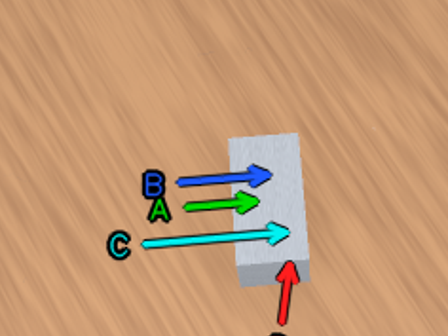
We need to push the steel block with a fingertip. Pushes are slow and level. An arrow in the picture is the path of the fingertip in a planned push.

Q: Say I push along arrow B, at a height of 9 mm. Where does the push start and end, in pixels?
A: From (179, 182) to (267, 175)

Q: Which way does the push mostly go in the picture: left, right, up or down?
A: right

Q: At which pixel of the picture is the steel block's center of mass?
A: (269, 210)

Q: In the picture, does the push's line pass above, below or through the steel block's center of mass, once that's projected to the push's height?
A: Above it

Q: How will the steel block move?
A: It slides, and turns clockwise by about 35° (seen from above).
